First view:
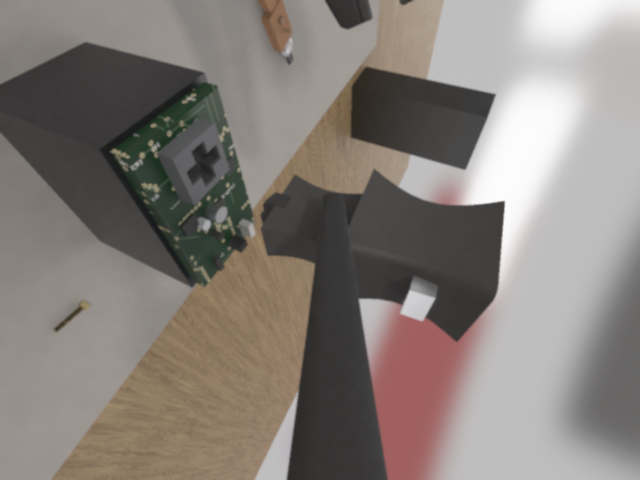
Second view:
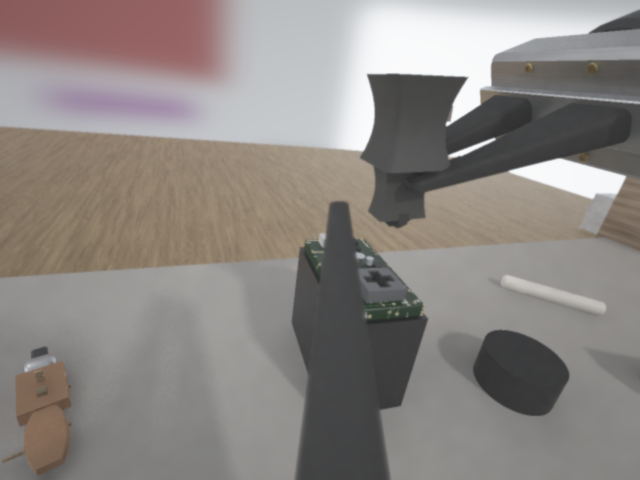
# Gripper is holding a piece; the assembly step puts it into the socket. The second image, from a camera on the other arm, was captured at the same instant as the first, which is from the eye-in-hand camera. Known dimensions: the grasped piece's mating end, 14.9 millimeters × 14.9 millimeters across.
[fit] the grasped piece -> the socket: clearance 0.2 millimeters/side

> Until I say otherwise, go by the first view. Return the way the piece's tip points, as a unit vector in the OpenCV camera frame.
[-0.93, -0.28, 0.23]
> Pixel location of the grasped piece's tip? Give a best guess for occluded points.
[265, 209]
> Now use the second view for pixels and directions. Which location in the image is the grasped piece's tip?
[394, 225]
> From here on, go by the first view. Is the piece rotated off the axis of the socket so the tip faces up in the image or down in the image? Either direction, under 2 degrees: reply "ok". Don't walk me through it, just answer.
Down
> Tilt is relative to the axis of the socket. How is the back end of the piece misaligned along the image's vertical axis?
Tilted up
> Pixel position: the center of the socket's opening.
[204, 165]
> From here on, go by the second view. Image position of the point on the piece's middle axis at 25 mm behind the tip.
[401, 177]
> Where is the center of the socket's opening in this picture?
[379, 278]
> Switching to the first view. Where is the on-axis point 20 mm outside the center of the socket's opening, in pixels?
[251, 181]
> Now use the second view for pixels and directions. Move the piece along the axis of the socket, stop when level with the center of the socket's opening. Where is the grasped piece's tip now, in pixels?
[383, 273]
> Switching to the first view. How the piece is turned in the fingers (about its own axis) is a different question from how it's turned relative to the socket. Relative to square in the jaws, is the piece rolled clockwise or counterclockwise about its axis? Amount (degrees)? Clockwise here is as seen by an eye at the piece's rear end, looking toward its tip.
0 degrees
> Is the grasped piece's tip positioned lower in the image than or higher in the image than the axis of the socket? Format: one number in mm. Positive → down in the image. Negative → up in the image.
+7
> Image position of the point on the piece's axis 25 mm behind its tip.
[335, 230]
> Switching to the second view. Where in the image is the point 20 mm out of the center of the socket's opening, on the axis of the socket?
[386, 244]
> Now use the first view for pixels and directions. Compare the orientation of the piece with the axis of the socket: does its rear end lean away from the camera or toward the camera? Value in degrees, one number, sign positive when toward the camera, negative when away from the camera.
-4
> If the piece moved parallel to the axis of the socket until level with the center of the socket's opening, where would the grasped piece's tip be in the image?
[199, 184]
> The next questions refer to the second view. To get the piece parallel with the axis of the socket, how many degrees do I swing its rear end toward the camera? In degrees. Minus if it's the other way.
-2
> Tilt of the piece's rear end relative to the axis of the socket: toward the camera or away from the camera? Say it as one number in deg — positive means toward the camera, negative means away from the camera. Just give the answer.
+2
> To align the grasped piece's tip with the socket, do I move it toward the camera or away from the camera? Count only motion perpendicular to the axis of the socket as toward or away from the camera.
Toward
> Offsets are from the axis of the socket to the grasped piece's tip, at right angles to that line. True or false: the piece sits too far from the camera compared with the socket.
True
